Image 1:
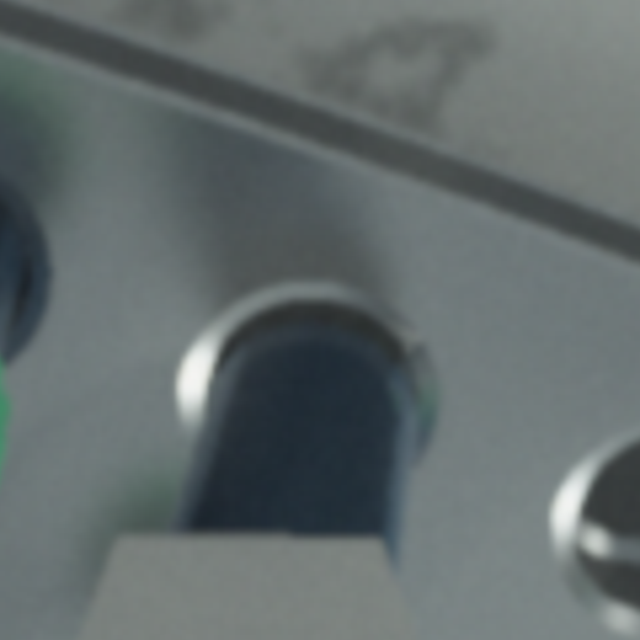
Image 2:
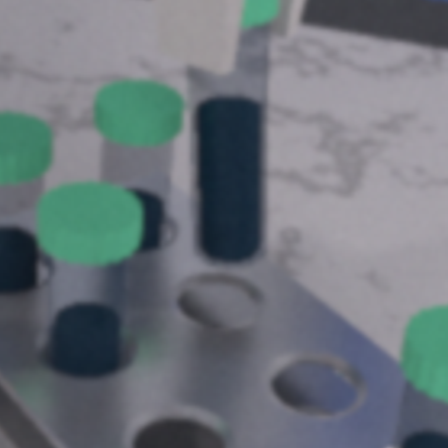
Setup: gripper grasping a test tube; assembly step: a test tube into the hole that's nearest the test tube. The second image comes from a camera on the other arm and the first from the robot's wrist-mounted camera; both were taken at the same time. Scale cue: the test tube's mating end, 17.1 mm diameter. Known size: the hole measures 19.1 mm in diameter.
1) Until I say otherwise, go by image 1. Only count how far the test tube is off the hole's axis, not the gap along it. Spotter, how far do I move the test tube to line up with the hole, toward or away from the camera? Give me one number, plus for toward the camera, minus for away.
-4 mm

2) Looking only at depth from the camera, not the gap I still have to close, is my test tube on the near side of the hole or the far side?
It's on the near side.

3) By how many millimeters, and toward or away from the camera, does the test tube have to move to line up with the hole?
4 mm away from the camera.

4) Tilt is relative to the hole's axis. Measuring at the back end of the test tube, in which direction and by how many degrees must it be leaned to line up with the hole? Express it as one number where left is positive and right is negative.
-6°

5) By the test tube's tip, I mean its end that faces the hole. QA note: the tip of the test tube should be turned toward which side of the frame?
Left
